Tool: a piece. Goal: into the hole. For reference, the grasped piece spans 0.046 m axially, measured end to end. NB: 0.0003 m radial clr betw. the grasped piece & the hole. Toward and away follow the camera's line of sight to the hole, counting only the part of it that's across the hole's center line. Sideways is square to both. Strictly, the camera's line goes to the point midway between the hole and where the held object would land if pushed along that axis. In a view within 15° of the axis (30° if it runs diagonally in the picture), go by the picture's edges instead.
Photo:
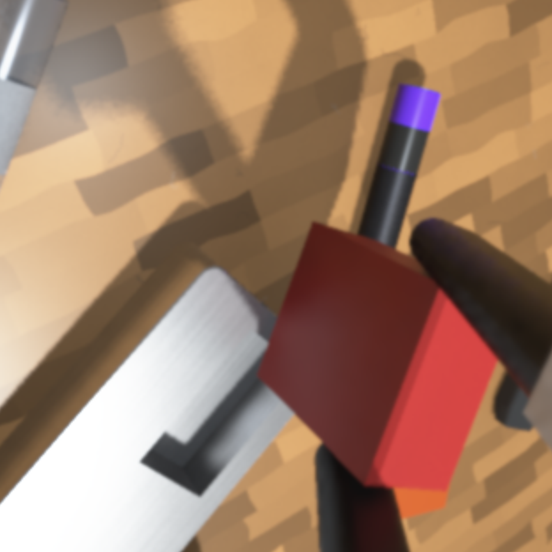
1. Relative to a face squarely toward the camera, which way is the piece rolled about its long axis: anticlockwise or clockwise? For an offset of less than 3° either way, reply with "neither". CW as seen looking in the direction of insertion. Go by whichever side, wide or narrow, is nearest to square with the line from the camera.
Anticlockwise
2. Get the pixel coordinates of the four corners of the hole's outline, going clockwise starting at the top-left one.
x=251, y=329, x=304, y=372, x=200, y=497, x=138, y=462
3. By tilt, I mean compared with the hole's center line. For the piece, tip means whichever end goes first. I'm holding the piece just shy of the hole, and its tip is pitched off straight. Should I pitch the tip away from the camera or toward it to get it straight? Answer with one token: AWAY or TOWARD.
TOWARD
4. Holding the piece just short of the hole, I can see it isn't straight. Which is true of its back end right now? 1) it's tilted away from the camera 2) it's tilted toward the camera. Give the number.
2
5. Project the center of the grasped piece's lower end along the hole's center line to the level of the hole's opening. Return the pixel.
x=314, y=303
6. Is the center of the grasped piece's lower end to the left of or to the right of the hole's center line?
Right
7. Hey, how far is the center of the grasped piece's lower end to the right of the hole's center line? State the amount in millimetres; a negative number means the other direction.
31.6
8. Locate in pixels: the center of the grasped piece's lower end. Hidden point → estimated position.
x=316, y=305
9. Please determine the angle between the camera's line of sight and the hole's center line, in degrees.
39
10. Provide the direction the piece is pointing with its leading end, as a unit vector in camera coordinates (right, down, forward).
[-0.46, -0.24, 0.85]
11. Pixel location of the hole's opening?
x=225, y=415
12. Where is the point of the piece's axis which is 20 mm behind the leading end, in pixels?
x=365, y=338
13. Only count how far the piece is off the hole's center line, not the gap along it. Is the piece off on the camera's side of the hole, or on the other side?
the camera's side
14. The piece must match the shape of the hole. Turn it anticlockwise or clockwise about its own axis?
Clockwise
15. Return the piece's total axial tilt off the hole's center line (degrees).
3
